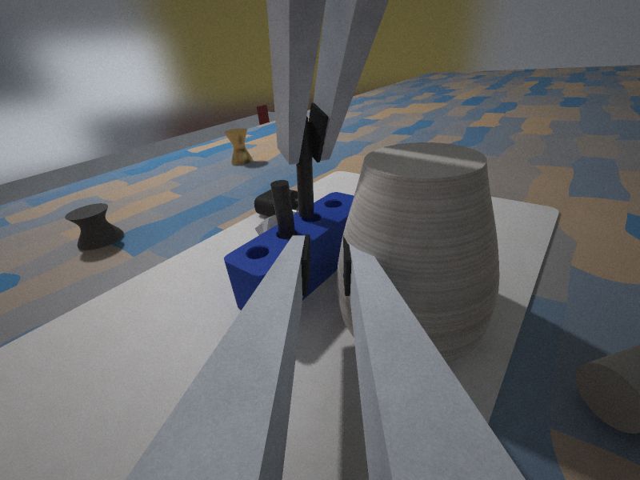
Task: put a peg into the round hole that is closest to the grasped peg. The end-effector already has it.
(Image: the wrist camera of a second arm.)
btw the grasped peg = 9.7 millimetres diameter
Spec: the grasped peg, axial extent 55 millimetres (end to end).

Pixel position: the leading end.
(306, 214)
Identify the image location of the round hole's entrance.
(312, 217)
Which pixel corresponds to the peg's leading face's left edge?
(298, 215)
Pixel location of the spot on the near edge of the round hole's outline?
(312, 221)
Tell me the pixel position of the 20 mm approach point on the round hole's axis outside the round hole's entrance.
(309, 187)
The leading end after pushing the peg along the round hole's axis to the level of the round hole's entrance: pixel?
(306, 217)
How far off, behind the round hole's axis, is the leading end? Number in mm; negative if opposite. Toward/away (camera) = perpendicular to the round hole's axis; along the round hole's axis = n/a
0.8
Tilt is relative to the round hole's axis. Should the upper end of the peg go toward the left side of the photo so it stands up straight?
Yes
